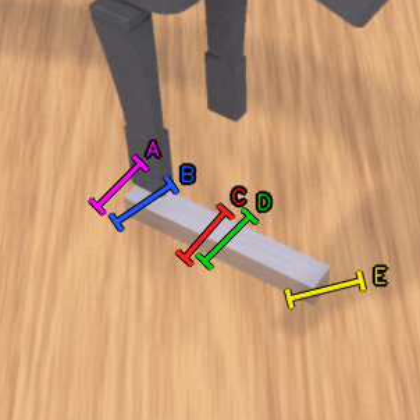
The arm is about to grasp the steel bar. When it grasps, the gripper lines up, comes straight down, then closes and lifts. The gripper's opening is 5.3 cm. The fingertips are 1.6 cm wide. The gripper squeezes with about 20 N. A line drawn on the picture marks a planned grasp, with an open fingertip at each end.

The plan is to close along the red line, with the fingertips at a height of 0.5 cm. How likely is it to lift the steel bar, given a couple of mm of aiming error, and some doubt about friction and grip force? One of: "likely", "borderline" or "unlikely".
likely
